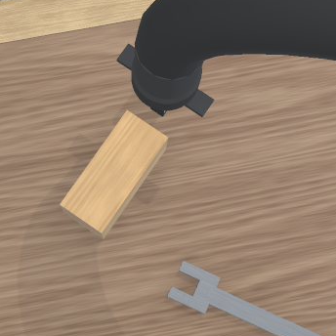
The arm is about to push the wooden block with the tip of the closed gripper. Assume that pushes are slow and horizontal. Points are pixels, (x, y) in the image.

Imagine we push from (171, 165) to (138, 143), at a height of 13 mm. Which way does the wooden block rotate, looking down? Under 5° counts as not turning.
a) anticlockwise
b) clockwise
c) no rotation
a
